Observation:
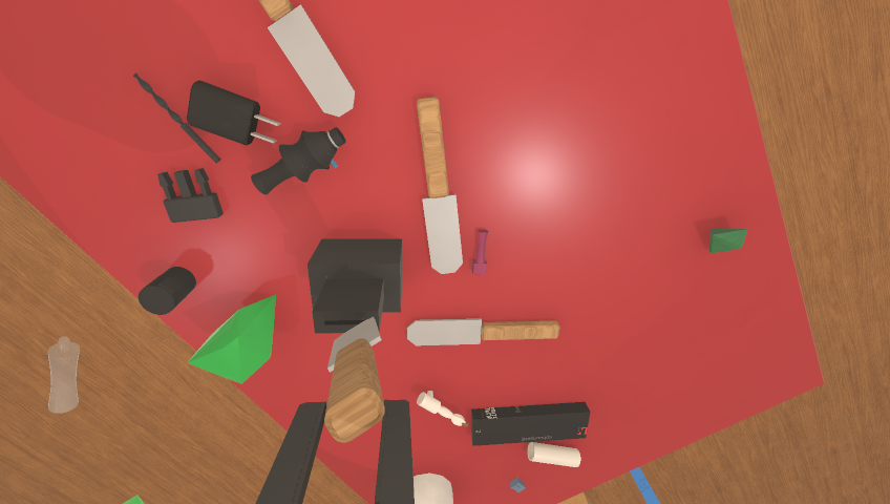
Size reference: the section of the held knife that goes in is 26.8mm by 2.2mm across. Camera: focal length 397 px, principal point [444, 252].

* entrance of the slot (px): [346, 322]
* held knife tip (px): [354, 327]
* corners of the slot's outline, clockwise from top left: [323, 320], [368, 320], [368, 324], [324, 325]
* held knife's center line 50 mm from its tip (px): [354, 345]
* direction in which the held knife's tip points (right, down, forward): [-0.22, 0.01, 0.97]
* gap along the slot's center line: 6.0 mm
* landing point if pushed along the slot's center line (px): [356, 322]
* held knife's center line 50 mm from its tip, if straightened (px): [341, 383]

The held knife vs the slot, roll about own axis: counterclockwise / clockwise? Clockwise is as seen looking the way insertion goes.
counterclockwise

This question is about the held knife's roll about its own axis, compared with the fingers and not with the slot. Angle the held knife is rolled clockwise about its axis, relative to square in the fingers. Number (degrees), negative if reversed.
-30

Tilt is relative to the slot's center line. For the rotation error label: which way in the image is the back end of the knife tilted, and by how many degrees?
Right, 2°

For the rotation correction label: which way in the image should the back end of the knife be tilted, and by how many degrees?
Left, 2°

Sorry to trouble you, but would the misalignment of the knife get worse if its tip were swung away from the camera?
Yes
